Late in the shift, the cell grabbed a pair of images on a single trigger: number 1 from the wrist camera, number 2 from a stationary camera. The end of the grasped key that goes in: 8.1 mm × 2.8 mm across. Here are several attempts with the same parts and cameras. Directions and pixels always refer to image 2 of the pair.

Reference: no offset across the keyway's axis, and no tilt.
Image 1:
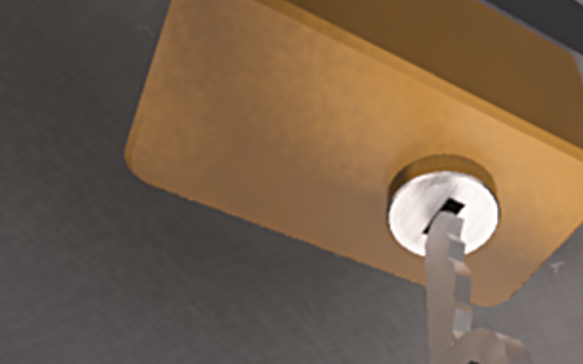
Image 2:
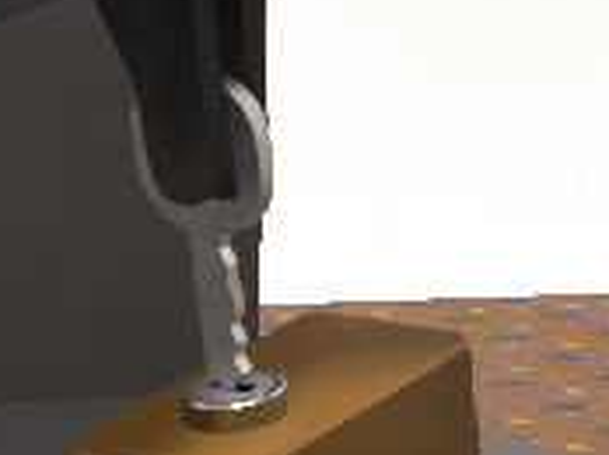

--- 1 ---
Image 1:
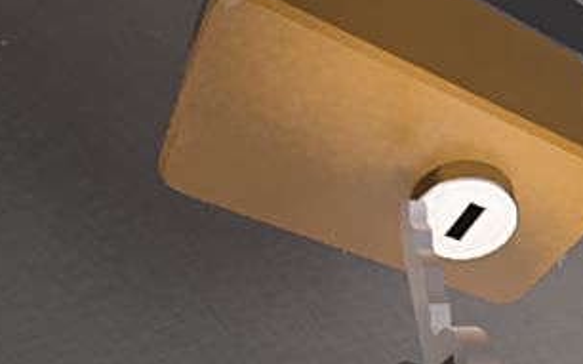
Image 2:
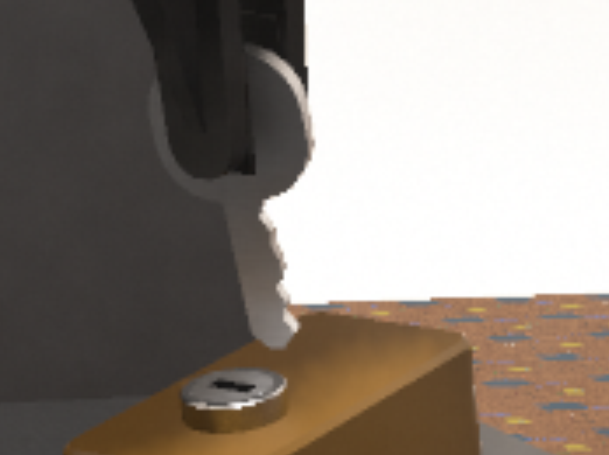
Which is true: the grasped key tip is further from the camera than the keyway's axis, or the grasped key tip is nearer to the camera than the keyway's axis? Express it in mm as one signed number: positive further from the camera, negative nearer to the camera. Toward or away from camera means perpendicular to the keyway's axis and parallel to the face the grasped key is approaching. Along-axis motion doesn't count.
7.7

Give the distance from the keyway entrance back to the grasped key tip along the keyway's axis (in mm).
3.6 mm

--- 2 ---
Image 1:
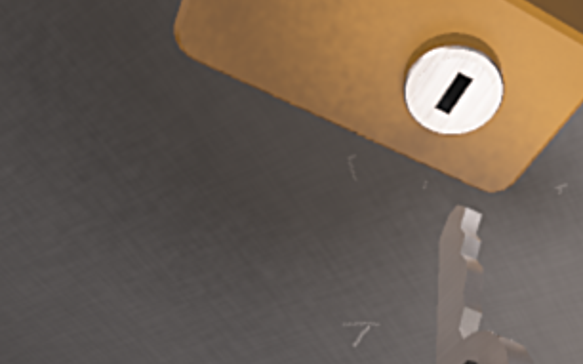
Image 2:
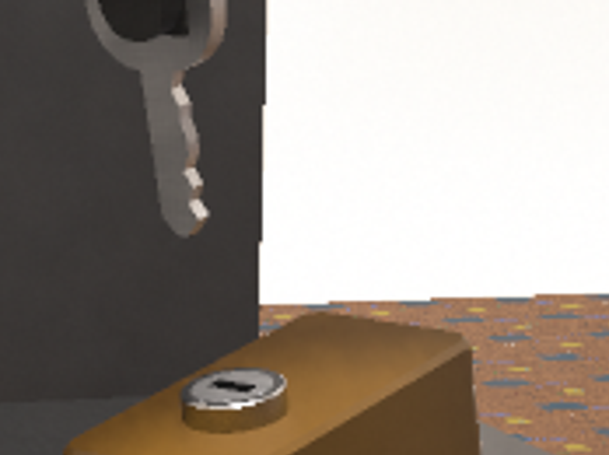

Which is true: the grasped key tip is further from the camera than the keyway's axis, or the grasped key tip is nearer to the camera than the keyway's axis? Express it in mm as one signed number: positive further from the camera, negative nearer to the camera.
0.6

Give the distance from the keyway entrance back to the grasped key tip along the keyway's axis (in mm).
27.7 mm
